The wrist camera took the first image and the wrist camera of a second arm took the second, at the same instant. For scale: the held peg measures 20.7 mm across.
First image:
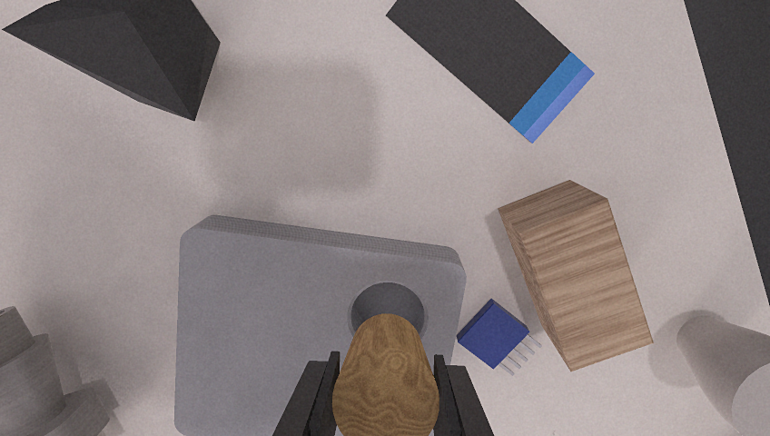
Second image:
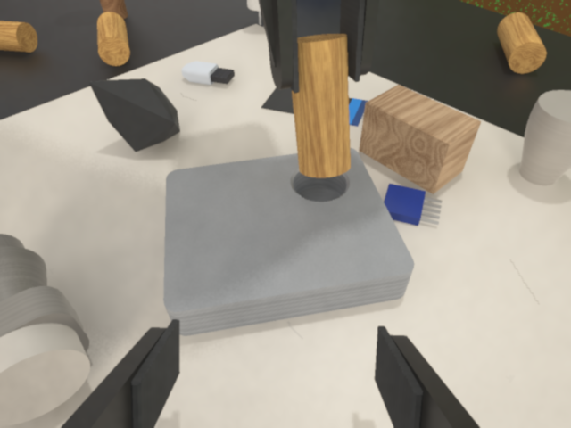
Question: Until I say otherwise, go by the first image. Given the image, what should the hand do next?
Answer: Tilt the held peg's back end 18.0° to the far side, pivoting on its tip. Shift the held peg 4 mm to the near side. Then slide it straight in.
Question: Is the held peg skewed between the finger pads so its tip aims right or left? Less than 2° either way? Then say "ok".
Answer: ok
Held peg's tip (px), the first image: (386, 349)
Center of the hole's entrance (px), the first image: (387, 318)
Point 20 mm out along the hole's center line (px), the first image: (386, 351)
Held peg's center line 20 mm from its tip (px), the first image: (386, 365)
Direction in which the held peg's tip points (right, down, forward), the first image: [0.01, 0.06, 1.00]
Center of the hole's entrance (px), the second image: (319, 181)
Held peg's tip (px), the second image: (324, 167)
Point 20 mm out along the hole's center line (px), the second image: (322, 143)
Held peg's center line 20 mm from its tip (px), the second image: (321, 118)
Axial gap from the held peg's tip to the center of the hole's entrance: 11 mm
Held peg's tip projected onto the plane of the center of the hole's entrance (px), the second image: (323, 187)
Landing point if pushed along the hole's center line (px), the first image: (387, 331)
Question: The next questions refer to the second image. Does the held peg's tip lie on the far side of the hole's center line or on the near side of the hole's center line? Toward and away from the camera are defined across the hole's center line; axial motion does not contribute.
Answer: Near side
